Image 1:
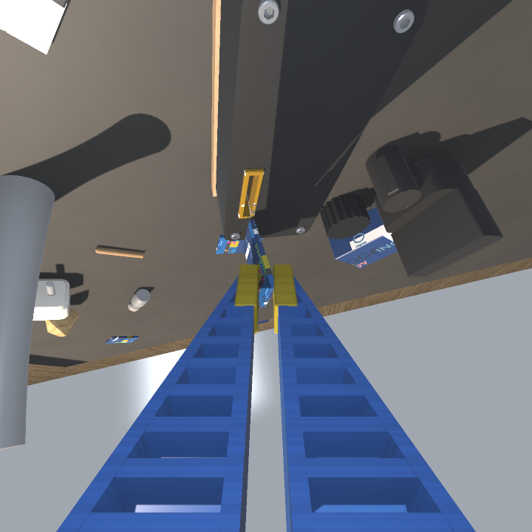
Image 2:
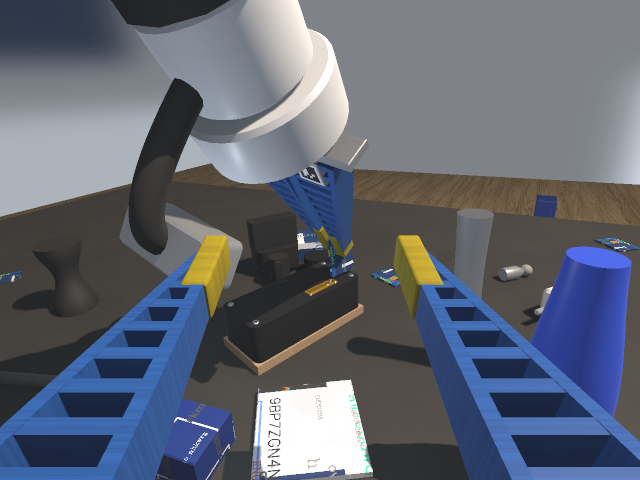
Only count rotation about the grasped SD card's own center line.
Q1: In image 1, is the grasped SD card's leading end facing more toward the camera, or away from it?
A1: away

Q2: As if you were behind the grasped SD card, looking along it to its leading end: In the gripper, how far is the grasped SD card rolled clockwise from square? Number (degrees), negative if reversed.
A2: +11
